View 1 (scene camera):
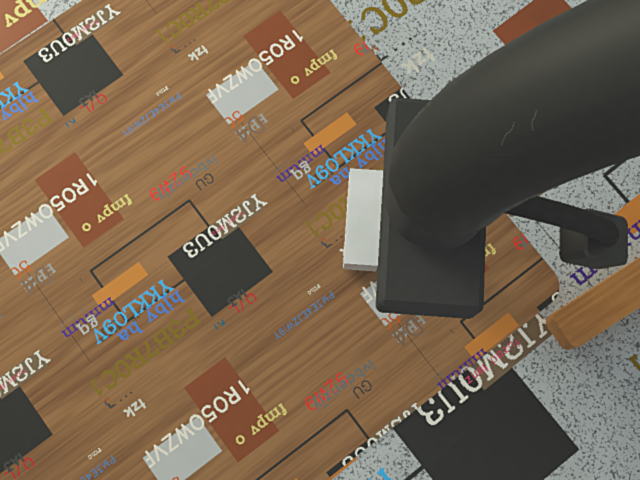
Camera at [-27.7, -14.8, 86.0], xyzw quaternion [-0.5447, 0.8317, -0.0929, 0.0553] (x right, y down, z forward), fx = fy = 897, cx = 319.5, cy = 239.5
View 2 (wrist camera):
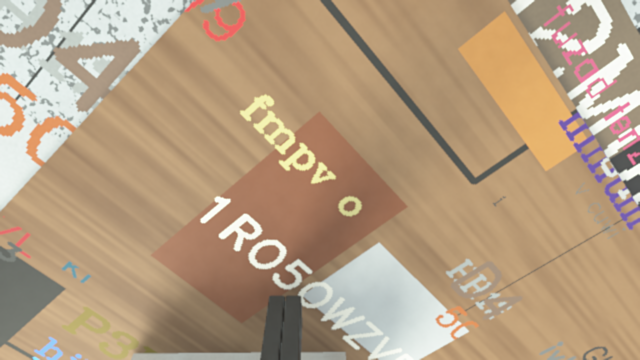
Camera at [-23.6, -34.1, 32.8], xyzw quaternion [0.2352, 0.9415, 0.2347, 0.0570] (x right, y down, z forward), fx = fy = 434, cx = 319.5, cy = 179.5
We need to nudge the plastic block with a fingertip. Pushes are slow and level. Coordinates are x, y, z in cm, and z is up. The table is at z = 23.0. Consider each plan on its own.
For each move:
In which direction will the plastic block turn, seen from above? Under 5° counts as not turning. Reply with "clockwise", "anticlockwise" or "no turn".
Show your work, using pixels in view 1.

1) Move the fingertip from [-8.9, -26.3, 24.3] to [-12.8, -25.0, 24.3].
Center of mass: [363, 220]
Path: [353, 128] to [359, 182]
The line of the push goes through the center of mass.
That leaves almost no lever to turn it.
Answer: no turn

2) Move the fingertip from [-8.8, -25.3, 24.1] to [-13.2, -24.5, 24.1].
Center of mass: [363, 220]
Path: [340, 133] to [355, 190]
The line of the push goes through the center of mass.
That leaves almost no lever to turn it.
Answer: no turn

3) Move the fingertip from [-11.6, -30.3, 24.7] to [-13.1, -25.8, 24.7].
Center of mass: [363, 220]
Path: [420, 137] to [371, 180]
Looking along the push, its line passes 1.7 cm right of the center of mass.
Pushing on the right turns it counterclockwise.
Answer: anticlockwise

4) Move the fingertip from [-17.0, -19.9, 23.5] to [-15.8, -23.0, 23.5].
Center of mass: [363, 220]
Path: [317, 264] to [351, 233]
The line of the push goes through the center of mass.
The fingertip meets that side 48° from head-on, so it slides along it, and the force ends up right of the center of mass.
That turns it counterclockwise.
Answer: anticlockwise

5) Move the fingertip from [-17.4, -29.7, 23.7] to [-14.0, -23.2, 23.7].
Center of mass: [363, 220]
Path: [445, 216] to [342, 209]
Looking along the push, its line passes 0.8 cm right of the center of mass.
Pushing on the right turns it counterclockwise.
Answer: anticlockwise
